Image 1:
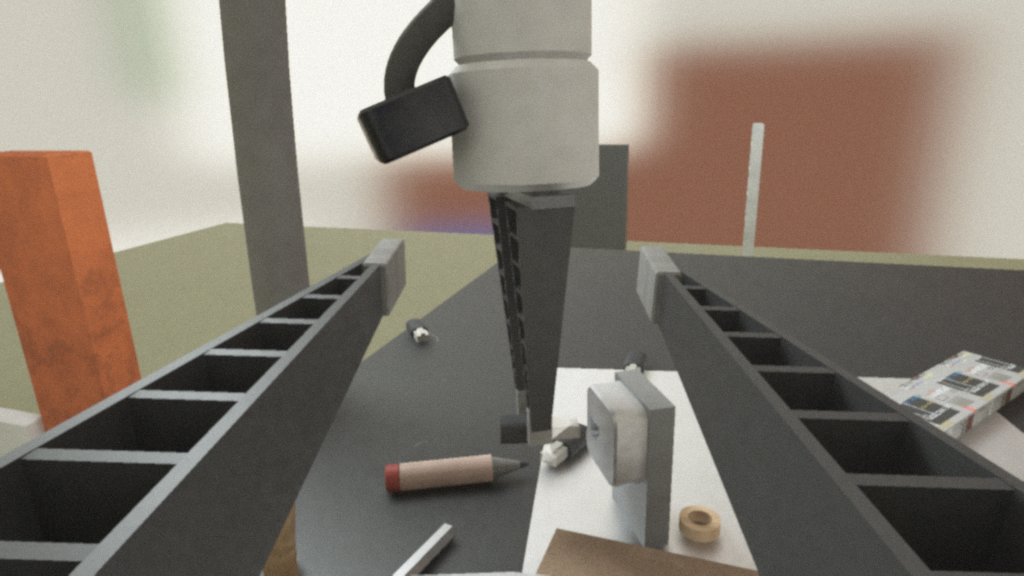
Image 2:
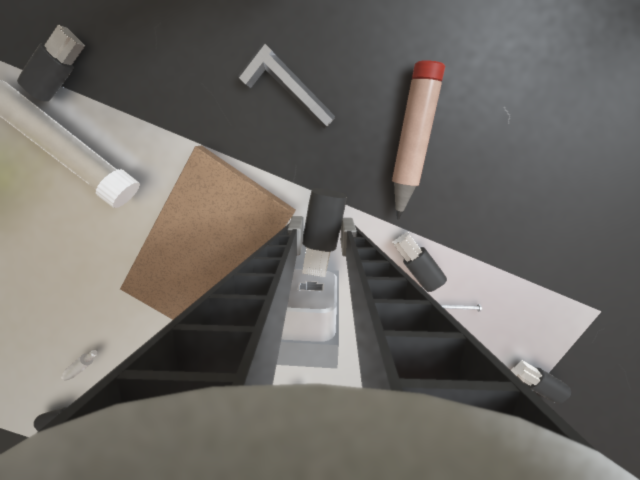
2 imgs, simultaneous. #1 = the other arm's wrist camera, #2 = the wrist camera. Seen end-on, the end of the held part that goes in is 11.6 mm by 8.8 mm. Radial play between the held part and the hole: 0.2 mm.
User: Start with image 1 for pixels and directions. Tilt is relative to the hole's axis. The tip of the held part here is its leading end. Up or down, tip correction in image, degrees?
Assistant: Up 6°
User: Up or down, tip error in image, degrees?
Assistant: Down 6°
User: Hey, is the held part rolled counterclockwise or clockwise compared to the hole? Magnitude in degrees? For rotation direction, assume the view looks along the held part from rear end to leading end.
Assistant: counterclockwise, 2 degrees
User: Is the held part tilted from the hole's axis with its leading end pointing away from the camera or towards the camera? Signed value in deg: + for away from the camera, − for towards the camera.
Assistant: -6
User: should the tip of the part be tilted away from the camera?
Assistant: yes
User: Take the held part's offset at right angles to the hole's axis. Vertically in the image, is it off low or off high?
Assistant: High
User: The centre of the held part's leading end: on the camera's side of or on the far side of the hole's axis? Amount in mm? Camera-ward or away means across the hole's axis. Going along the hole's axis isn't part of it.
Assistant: far side, 0.6 mm
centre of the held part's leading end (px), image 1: x=577, y=426
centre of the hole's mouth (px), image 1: x=594, y=428
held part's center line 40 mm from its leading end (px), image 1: x=502, y=429
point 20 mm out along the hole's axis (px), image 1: x=558, y=433
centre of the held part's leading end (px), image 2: x=313, y=272
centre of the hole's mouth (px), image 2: x=311, y=286
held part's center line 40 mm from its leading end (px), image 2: x=328, y=196
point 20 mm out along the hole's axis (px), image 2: x=311, y=251
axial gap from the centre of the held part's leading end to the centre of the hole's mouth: 8.9 mm
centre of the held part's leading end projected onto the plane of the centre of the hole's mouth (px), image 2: x=313, y=288
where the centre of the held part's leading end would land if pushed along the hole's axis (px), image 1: x=593, y=424
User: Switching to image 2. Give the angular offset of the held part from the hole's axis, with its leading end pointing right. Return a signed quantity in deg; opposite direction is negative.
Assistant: -9
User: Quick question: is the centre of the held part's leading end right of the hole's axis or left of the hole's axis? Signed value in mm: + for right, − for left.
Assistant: 1.3
